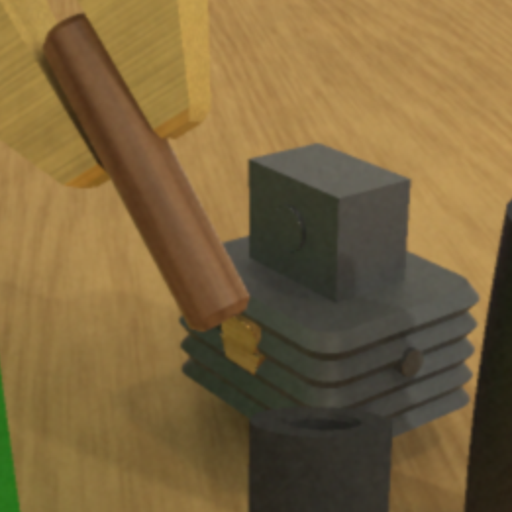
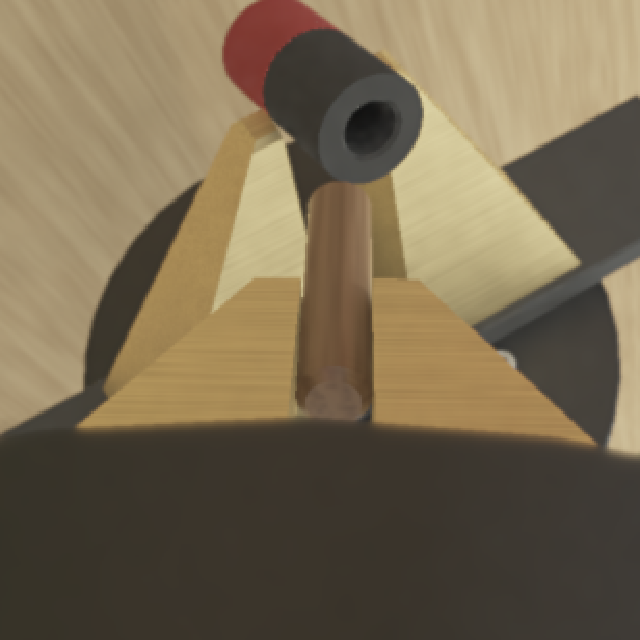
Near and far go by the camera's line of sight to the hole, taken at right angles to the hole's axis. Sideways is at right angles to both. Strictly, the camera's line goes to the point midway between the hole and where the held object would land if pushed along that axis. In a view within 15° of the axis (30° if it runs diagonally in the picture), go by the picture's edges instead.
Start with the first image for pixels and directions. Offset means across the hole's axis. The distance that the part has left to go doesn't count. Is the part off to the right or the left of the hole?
It's off to the left.
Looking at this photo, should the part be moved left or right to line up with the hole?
It should be moved right.
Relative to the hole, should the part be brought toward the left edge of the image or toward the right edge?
It should be brought toward the right edge.
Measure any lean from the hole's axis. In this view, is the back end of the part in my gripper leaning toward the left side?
Yes
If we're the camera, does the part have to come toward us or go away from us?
toward us
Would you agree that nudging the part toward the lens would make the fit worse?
No
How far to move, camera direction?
1 mm toward the camera.
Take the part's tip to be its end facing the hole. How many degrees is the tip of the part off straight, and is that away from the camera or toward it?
9°, toward the camera
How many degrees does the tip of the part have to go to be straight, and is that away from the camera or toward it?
9°, away from the camera
